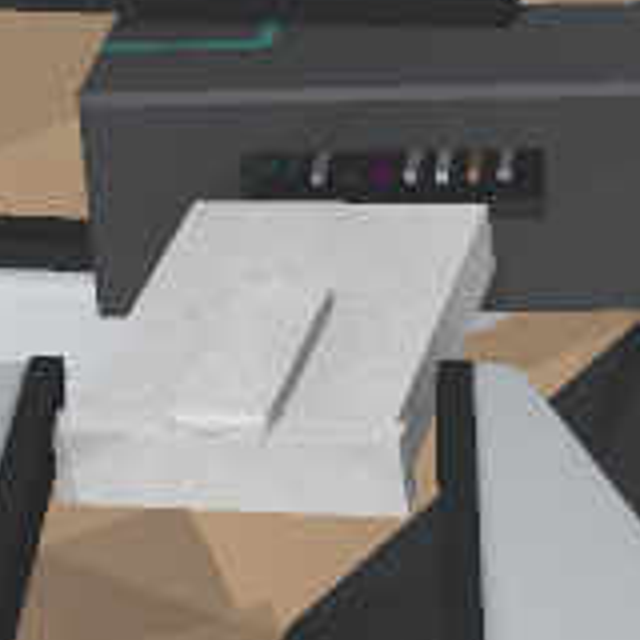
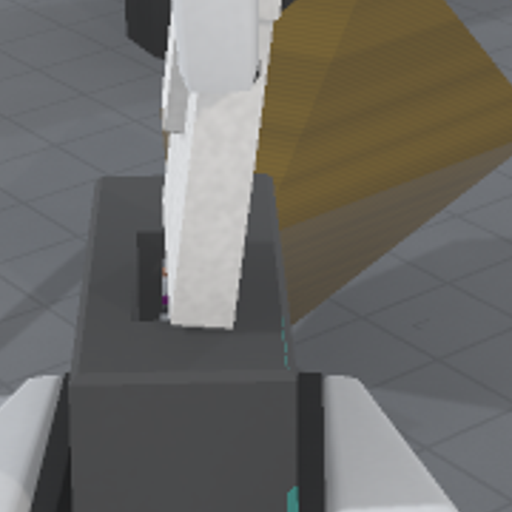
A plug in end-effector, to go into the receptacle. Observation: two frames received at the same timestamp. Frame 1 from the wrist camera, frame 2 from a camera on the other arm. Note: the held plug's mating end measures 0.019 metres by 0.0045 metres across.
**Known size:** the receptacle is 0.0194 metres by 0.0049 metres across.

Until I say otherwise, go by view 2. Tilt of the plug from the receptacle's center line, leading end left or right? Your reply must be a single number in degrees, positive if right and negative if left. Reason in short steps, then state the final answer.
Leading end at (195, 264)
10 mm back along its center line: (210, 145)
If it were straight, that would be at (193, 137)
The difference has a component of 16.2 px right
At about 13.59 px/mm, that's 16.2 / 13.59 = 1.2 mm
Its back end leans asin(1.2 / 10) = 7° that way, so its leading end points left
So: -7
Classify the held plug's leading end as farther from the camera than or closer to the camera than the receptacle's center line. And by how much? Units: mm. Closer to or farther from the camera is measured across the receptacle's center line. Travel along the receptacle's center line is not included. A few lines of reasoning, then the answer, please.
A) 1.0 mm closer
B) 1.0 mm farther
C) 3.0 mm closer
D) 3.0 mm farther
View 2: leading end at (195, 264), receptacle at (166, 273)
View 1: leading end at (345, 231), receptacle at (392, 186)
Let g be the gap along the axis, d the offset away from view 2's camera, and s the offset to the right in view 2
s ≈ 2.2 mm
In view 2 it looks 0.6 mm out along the axis: 0.94 g + 0.35 d = 0.6
In view 1 it looks -2.3 mm across the axis (right is positive): 0.96 d + 0.27 s = -2.3
Solving: g = 1.8 mm, d = -3.0 mm
So: C
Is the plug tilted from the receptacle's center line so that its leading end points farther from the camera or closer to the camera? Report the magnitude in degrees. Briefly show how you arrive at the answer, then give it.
If it were straight, the plug would be seen about 70° from end-on
It's seen about 61° from end-on
Its back end leans 70 - 61 = 9° closer to the camera, so its leading end points farther from the camera
So: 9° farther
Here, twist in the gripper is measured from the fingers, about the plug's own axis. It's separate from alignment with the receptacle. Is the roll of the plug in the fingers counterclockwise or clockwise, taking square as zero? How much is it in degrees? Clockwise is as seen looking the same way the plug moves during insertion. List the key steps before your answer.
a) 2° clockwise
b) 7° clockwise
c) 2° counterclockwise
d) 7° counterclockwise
Across its leading end, its midline runs from (165, 262) to (225, 266)
Square in the fingers, that would run from (165, 260) to (225, 268)
So it's rolled about 7° counterclockwise
So: d
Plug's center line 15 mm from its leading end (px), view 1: (281, 360)
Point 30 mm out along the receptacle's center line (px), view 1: (343, 400)
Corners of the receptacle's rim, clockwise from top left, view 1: (237, 153), (544, 147), (547, 219), (243, 224)
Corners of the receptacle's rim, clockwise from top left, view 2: (136, 232), (197, 231), (198, 319), (130, 321)
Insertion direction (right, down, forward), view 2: [0.00, 0.96, 0.28]
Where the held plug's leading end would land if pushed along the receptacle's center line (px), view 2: (195, 286)
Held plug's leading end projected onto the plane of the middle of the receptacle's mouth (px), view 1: (348, 220)
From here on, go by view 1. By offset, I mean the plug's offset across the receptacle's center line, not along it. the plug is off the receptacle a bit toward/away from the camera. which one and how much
away, 3.0 mm
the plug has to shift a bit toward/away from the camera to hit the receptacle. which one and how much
toward, 3.0 mm
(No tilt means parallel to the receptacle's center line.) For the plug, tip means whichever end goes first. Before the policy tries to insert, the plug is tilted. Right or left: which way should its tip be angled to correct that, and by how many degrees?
Left, 7 degrees
